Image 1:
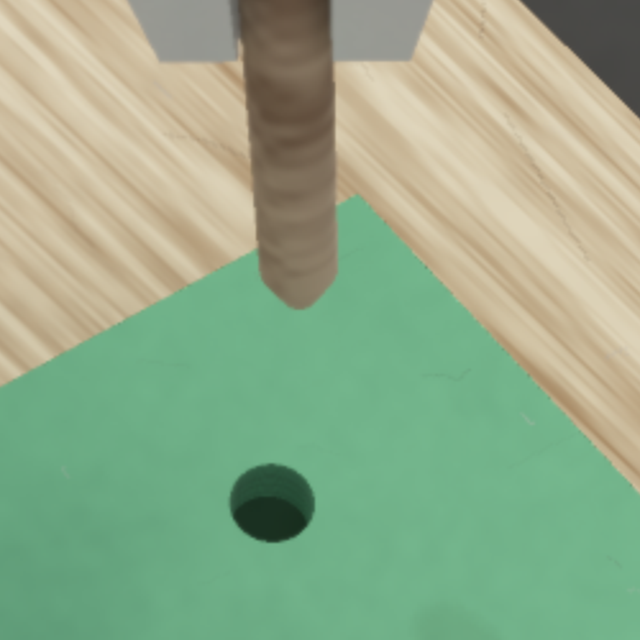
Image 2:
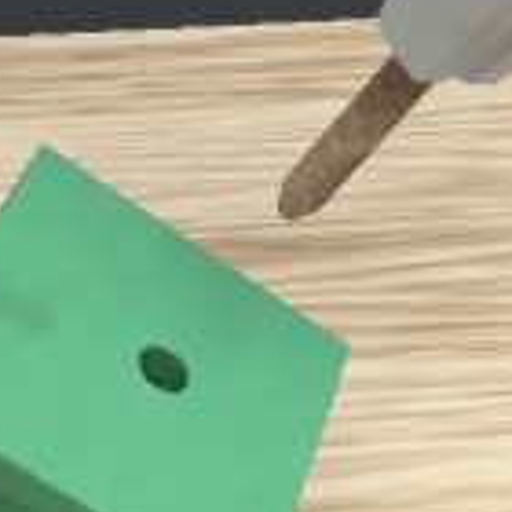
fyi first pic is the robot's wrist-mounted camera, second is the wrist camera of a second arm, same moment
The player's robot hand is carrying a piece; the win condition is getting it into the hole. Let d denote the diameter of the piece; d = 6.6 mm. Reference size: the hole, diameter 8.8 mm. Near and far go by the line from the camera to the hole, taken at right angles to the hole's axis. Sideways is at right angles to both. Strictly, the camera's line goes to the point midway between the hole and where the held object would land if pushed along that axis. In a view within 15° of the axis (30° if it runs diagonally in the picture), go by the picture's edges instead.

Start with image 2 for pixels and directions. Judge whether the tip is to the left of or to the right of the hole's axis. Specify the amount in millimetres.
0.6 mm left
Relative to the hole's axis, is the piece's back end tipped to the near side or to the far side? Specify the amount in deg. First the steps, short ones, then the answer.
Tip at (285, 212)
20 mm back along its center line: (372, 115)
If it were straight, that would be at (363, 116)
The difference has a component of 7.5 px to the far side
At about 3.96 px/mm, that's 7.5 / 3.96 = 1.9 mm
Its back end leans asin(1.9 / 20) = 5° that way, so its tip points to the near side
Final answer: 5° to the far side
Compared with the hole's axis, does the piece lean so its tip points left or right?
left
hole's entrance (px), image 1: (272, 502)
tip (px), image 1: (299, 294)
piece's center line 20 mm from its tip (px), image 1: (292, 139)
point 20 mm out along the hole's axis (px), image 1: (285, 395)
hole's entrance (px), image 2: (163, 369)
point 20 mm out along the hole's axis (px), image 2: (229, 288)
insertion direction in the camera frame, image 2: [-0.54, 0.54, 0.64]
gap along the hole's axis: 36.6 mm
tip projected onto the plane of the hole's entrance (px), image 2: (161, 365)
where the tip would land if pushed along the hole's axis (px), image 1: (273, 508)
